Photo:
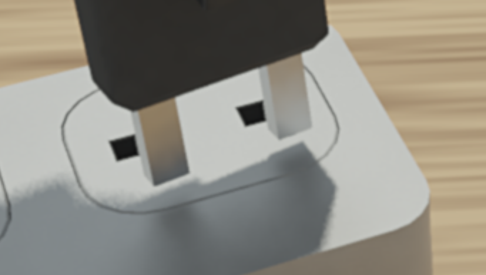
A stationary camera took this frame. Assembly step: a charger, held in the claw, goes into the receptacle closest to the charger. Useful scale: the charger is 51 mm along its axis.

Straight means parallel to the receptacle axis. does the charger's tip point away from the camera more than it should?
no

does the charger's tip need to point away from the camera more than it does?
yes

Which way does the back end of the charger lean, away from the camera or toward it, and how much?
Away from the camera, 8 degrees.

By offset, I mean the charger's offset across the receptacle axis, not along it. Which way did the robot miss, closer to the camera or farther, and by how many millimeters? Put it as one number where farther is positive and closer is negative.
-12.1 mm

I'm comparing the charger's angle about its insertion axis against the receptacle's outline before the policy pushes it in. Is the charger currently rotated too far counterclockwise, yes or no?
Yes.

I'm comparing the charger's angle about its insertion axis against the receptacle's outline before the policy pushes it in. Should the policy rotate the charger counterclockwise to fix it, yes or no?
No.

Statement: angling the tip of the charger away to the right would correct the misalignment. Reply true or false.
false

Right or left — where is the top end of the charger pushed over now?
It is pushed over to the left.

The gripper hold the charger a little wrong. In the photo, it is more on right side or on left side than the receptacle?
Right side

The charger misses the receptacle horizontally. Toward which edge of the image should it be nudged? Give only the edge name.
left

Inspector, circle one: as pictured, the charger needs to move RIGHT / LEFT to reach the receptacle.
Left
